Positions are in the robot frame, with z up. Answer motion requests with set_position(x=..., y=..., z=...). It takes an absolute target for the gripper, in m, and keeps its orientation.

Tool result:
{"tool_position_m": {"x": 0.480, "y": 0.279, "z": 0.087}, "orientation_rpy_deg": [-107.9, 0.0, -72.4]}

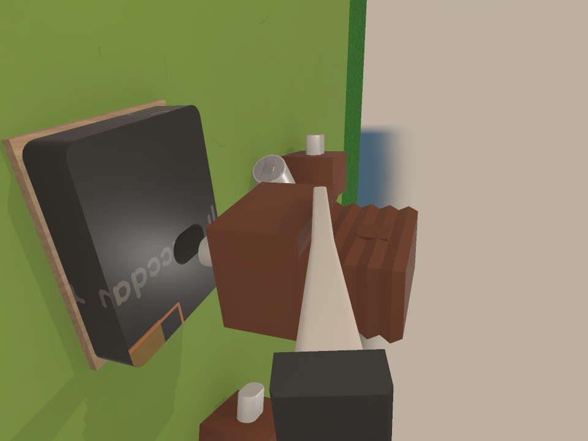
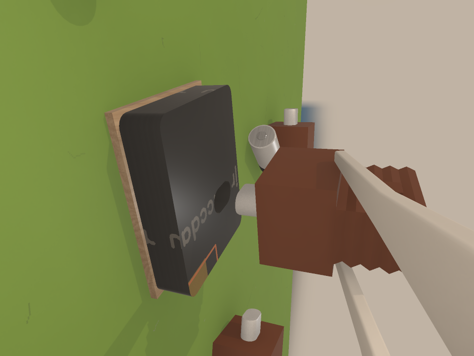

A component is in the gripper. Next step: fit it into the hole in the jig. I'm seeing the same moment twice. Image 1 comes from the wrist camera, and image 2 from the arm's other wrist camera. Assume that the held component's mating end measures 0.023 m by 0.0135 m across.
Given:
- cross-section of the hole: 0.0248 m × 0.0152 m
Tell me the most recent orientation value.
[-107.9, 0.0, -72.4]
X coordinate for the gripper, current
0.480 m
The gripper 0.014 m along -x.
set_position(x=0.466, y=0.279, z=0.087)
